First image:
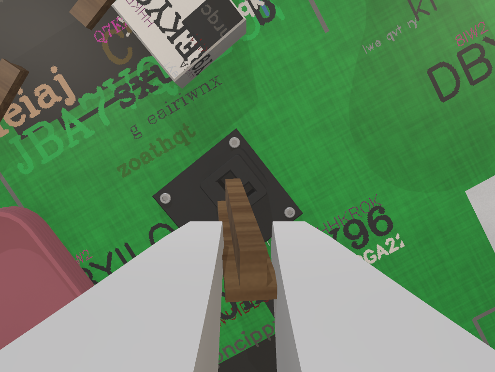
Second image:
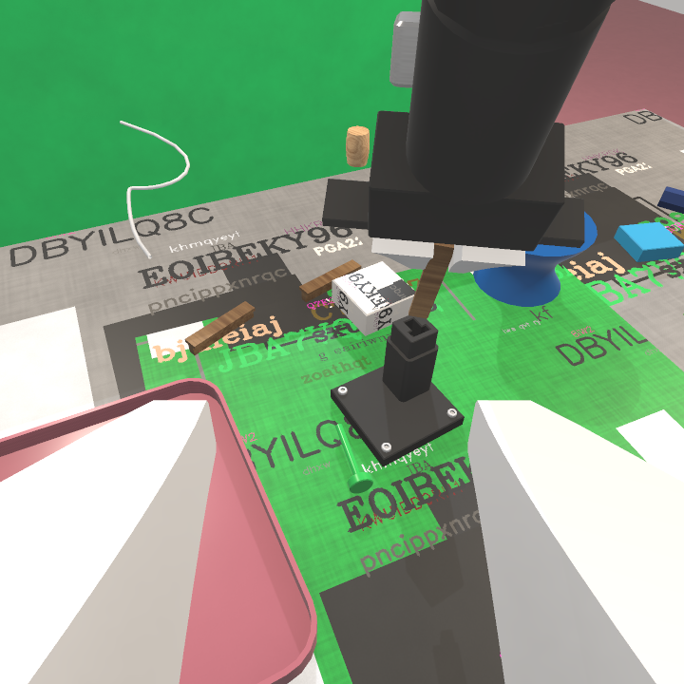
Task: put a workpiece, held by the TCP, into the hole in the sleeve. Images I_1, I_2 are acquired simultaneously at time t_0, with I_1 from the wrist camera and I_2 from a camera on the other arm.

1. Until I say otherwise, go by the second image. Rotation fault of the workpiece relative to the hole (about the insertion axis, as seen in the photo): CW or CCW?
CW
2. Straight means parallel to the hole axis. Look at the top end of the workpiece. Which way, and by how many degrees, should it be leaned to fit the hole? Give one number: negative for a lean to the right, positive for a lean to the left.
+7°
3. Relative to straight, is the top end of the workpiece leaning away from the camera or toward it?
It leans 8 degrees toward the camera.
